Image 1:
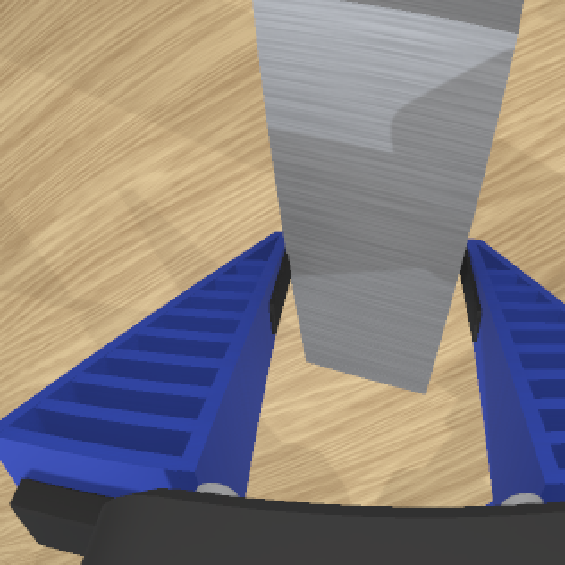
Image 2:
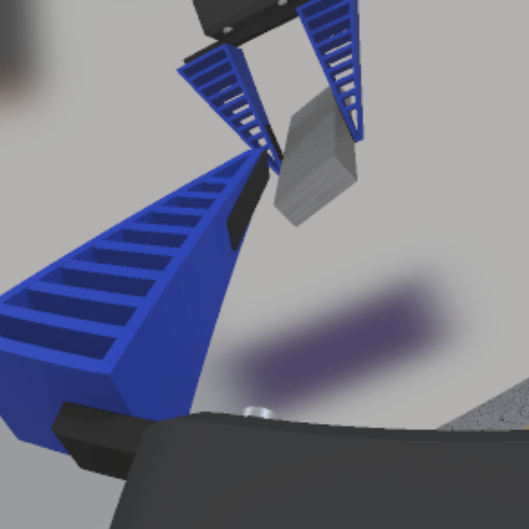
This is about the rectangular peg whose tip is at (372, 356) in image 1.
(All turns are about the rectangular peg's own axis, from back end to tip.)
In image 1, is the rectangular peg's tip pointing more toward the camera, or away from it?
away
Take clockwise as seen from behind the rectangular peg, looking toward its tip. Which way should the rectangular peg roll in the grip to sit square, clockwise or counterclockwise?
counterclockwise
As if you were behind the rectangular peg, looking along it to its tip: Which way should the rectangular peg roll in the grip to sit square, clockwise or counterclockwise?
counterclockwise
